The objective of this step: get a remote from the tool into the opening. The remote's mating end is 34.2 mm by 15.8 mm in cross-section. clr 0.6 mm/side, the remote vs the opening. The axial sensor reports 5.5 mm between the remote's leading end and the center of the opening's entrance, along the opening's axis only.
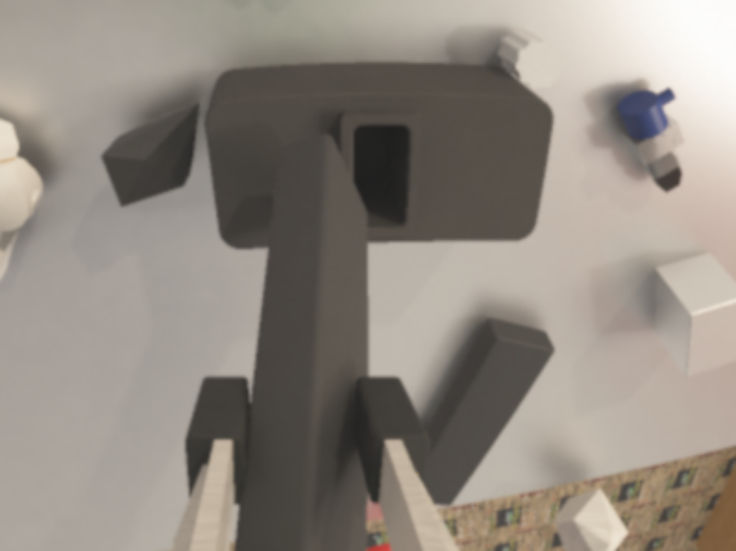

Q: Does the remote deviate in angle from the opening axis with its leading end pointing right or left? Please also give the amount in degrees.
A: right, 10°
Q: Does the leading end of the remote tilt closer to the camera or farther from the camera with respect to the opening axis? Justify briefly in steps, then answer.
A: Leading end at (325, 181)
50 mm back along its center line: (319, 312)
If it were straight, that would be at (342, 270)
The difference has a component of 39.6 px farther from the camera
At about 3.47 px/mm, that's 39.6 / 3.47 = 11.4 mm
Its rear end leans asin(11.4 / 50) = 13° that way, so its leading end points closer to the camera
Answer: closer
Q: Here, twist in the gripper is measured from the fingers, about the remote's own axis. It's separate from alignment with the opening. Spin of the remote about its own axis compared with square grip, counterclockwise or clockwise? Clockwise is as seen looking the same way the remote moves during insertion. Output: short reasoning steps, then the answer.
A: Across its leading end, its midline runs from (303, 187) to (348, 175)
Square in the fingers, that would run from (301, 180) to (349, 183)
So it's rolled about 24° counterclockwise
Answer: counterclockwise
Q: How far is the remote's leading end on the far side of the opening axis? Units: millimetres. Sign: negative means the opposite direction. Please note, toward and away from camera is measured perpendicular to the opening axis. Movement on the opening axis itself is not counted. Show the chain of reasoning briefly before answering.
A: Leading end at (325, 181), opening at (380, 179)
Gap along the axis ≈ 5.5 mm
Pushed straight in, it lands at (324, 174)
Its miss has a component of 19.0 px closer to the camera
Scale that way ≈ 2.93 px/mm
Offset = 19.0 / 2.93 = 6.5 mm
Answer: -6.5
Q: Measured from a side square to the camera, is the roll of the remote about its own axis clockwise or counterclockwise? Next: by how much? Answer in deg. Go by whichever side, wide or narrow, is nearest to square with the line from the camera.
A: counterclockwise, 23°
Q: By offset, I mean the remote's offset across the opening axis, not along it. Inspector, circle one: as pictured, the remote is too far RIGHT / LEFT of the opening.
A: Left
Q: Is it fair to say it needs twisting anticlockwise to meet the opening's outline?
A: No
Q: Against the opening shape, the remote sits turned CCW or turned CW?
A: CCW
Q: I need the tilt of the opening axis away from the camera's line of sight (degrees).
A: 26°
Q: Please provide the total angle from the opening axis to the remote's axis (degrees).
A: 17°
